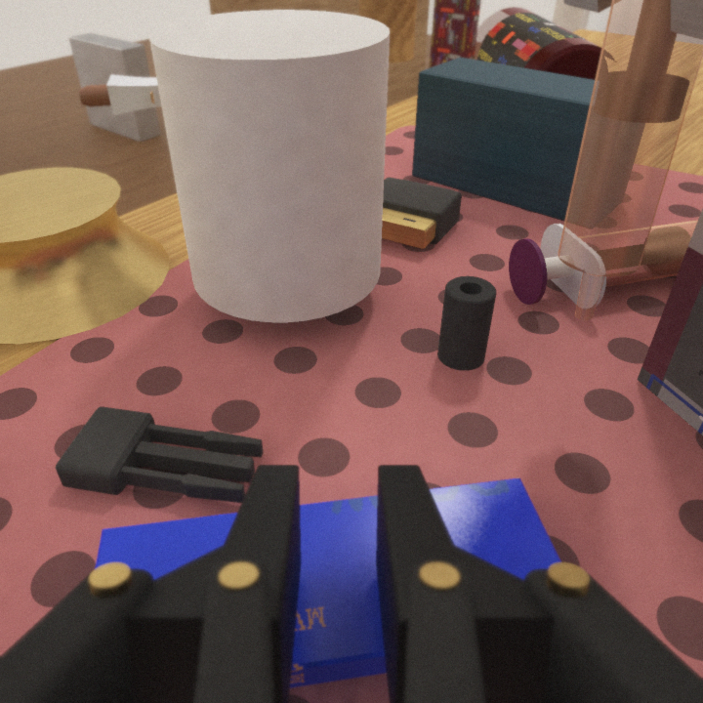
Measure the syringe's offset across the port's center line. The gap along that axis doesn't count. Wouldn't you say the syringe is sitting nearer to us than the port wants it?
Yes
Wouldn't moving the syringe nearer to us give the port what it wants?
No
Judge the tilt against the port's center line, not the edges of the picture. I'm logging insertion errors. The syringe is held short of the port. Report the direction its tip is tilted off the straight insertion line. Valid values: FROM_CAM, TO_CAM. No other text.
TO_CAM
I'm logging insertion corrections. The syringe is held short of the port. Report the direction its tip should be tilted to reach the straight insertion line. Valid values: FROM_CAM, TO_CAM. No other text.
FROM_CAM
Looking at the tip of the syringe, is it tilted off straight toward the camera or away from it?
Toward
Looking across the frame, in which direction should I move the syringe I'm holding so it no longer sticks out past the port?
To the left.
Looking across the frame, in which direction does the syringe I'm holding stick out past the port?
To the right.
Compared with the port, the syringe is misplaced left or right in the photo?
Right
